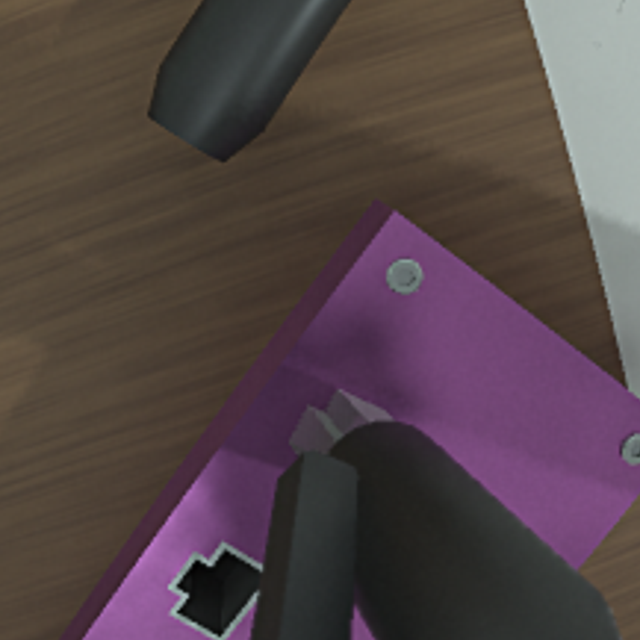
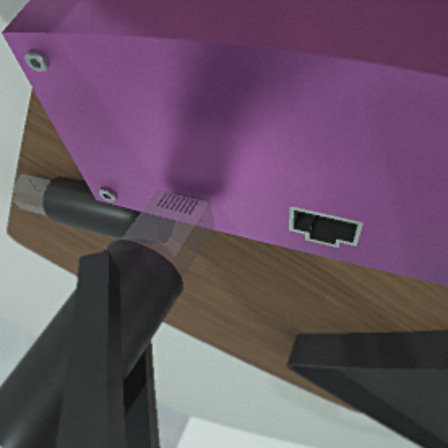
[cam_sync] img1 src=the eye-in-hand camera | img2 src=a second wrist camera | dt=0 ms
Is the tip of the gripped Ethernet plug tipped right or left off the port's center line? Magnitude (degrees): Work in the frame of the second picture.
right, 8°

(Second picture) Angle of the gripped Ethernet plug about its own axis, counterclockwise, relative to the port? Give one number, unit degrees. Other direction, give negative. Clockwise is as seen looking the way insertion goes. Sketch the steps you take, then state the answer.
Across its tip, its midline runs from [162, 200] to [212, 213]
Matched to the port, that would run from [161, 198] to [213, 216]
So it's rolled about 7° counterclockwise
Answer: 7

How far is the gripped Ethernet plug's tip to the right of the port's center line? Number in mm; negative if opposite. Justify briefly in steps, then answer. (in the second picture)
Tip at [186, 207], port at [324, 226]
Gap along the axis ≈ 2.1 mm
Pushed straight in, it lands at [190, 198]
Its miss has a component of 136.7 px left
Scale that way ≈ 5.27 px/mm
Offset = 136.7 / 5.27 = 25.9 mm
Answer: -25.9

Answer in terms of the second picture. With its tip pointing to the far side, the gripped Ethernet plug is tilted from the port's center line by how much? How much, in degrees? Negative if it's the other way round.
7

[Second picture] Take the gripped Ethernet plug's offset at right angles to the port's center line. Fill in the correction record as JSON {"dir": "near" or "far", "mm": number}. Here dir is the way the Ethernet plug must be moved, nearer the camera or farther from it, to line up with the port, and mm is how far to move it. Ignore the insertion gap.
{"dir": "near", "mm": 6.7}
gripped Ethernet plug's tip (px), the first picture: [337, 440]
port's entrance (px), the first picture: [222, 594]
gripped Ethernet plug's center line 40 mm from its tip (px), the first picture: [472, 610]
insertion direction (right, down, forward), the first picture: [-0.16, -0.21, 0.96]
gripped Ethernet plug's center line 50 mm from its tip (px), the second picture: [30, 428]
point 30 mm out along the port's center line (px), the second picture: [275, 387]
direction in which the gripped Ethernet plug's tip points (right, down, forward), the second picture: [0.54, -0.68, 0.49]
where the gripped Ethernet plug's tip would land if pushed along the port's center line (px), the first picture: [335, 434]

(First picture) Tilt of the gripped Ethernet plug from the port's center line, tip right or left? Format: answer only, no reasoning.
left

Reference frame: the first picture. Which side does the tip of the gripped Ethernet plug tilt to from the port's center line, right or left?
left

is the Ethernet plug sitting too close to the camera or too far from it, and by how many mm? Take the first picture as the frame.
too close to the camera, 21.9 mm
